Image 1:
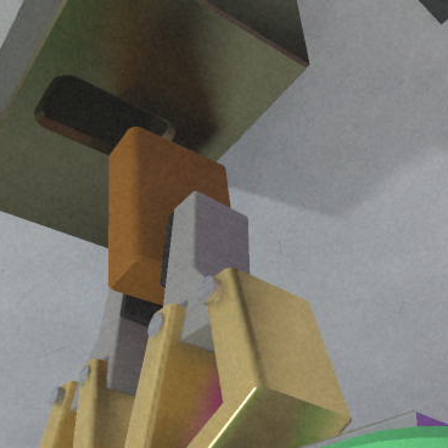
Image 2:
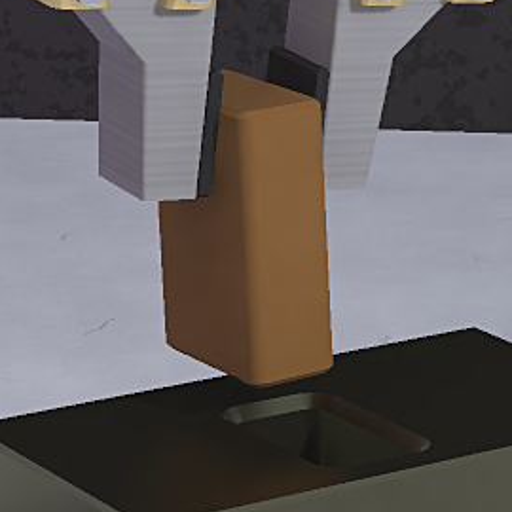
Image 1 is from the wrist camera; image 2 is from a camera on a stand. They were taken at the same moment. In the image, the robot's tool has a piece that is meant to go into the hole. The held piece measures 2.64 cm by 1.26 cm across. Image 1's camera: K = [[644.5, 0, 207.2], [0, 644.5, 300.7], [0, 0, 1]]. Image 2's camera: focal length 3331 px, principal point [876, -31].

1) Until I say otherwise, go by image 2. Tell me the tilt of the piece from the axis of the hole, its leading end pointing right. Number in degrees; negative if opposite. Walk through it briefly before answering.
Leading end at [248, 358]
30 mm back along its center line: [237, 145]
If it were straight, that would be at [246, 144]
The difference has a component of 9.0 px left
At about 7.57 px/mm, that's 9.0 / 7.57 = 1.2 mm
Its rear end leans asin(1.2 / 30) = 2° that way, so its leading end points right
=> 2

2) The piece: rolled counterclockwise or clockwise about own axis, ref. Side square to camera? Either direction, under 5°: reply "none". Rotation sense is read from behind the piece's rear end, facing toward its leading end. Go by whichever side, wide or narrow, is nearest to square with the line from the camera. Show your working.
Across its leading end, its midline runs from [212, 367] to [284, 350]
Square to the camera, that would run from [207, 361] to [289, 356]
So it's rolled about 28° counterclockwise
=> Counterclockwise

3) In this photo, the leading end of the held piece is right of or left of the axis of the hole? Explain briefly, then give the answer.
Leading end at [248, 358], hole at [325, 428]
Gap along the axis ≈ 6.4 mm
Pushed straight in, it lands at [249, 404]
Its miss has a component of 75.7 px left
Scale that way ≈ 7.52 px/mm
Offset = 75.7 / 7.52 = 10.1 mm
=> Left

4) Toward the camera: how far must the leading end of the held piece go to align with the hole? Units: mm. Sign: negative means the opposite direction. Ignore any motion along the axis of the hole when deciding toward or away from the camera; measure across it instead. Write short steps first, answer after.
Image 2: leading end at [248, 358], hole at [325, 428]
Image 1: leading end at [168, 161], hole at [106, 124]
Let g be the gap along the axis, d the offset away from image 2's camera, and s the offset to the right in image 2
s ≈ -10.1 mm
In image 2 it looks 9.7 mm out along the axis: 0.95 g + 0.31 d = 9.7
In image 1 it looks 15.0 mm across the axis (right is positive): 0.58 d - 0.82 s = 15.0
Solving: g = 6.4 mm, d = 11.6 mm
=> 11.6

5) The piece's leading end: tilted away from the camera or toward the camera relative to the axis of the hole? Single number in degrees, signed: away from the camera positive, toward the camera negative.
1
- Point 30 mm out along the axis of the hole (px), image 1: [100, 225]
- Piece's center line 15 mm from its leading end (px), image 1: [171, 209]
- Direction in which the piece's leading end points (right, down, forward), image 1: [-0.08, -0.83, 0.55]
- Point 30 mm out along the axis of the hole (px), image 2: [323, 210]
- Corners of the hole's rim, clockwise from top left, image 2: [228, 412], [317, 394], [424, 445], [333, 465]
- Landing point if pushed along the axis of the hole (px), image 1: [168, 142]

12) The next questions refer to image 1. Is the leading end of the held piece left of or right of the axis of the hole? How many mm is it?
Right, 14.7 mm

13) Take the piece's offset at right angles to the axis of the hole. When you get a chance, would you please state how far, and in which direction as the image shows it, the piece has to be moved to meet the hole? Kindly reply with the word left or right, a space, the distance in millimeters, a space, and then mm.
left 14.7 mm

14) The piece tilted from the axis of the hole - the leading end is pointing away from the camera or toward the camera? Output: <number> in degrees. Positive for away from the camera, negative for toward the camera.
2

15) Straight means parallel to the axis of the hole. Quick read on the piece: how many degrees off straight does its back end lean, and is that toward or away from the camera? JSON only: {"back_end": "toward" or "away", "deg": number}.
{"back_end": "toward", "deg": 2}
